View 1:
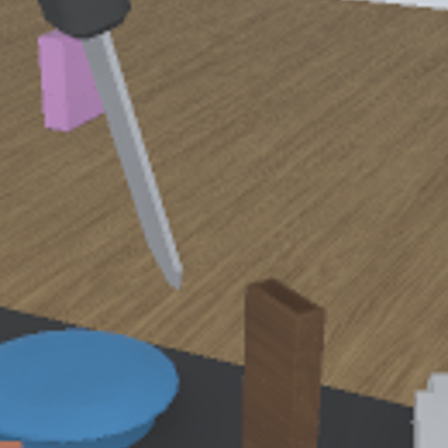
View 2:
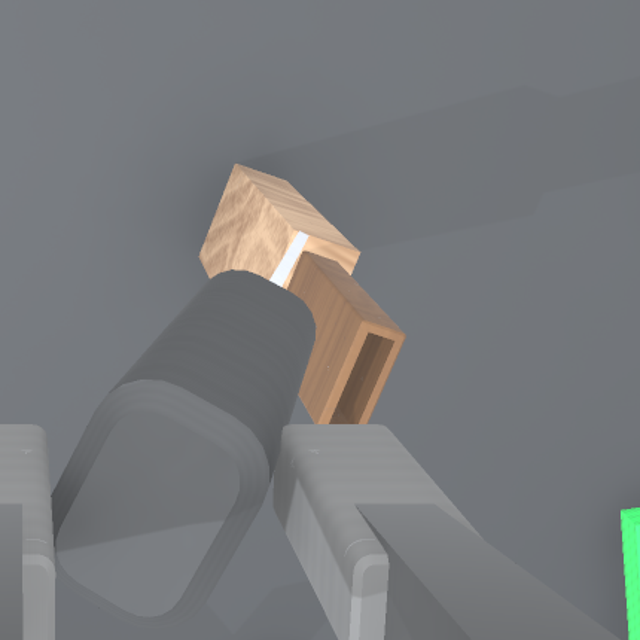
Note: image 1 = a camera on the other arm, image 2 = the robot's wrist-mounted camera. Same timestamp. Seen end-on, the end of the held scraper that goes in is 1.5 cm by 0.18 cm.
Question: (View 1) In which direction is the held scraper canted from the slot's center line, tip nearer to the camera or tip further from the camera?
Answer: further
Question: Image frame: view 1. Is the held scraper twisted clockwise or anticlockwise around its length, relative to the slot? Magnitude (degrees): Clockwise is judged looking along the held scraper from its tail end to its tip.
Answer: 6 degrees clockwise
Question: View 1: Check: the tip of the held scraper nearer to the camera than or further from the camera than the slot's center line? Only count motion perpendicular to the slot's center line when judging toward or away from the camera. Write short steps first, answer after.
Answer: View 1: tip at x=173, y=285, slot at x=284, y=296
View 2: tip at x=286, y=265, slot at x=361, y=382
Let g be the gap along the axis, d the offset away from view 1's camera, and s the offset to the right in view 1
s ≈ -26.6 mm
In view 1 it looks 1.9 mm out along the axis: 0.9 g + 0.43 d + 0.02 s = 1.9
In view 2 it looks 1.5 mm across the axis (right is positive): 1.0 d + 0.01 s = 1.5
Solving: g = 1.9 mm, d = 1.8 mm
Final answer: further
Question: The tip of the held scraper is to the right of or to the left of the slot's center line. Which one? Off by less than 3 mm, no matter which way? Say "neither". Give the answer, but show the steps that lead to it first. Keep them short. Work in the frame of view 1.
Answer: Tip at x=173, y=285, slot at x=284, y=296
Gap along the axis ≈ 1.9 mm
Pushed straight in, it lands at x=173, y=292
Its miss has a component of 111.0 px to the left
Scale that way ≈ 4.18 px/mm
Offset = 111.0 / 4.18 = 26.6 mm
Final answer: left
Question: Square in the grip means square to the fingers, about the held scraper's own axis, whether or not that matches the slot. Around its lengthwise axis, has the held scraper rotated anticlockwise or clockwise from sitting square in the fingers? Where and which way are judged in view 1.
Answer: clockwise
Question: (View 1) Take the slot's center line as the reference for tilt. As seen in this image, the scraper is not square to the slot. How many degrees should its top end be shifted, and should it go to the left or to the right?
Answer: 14 degrees, to the right
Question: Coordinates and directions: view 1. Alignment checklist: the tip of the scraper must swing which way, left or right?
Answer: left
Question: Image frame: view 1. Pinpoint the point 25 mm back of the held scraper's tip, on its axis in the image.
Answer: x=145, y=195
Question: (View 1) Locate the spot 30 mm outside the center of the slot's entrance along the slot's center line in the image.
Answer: x=289, y=174
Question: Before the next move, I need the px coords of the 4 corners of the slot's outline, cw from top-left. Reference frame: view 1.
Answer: x=254, y=285, x=271, y=280, x=316, y=308, x=299, y=313
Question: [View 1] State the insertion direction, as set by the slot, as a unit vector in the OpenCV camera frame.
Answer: [0.00, 0.83, 0.56]
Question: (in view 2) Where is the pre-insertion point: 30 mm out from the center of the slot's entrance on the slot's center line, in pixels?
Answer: x=410, y=449
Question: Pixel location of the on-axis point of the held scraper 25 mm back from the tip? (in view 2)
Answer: x=272, y=291
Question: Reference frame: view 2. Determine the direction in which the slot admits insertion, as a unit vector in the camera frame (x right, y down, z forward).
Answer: [0.02, -0.25, 0.97]
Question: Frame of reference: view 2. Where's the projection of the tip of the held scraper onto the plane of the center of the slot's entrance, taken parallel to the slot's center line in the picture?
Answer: x=284, y=262
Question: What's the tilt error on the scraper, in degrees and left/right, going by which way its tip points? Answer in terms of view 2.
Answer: 16° right
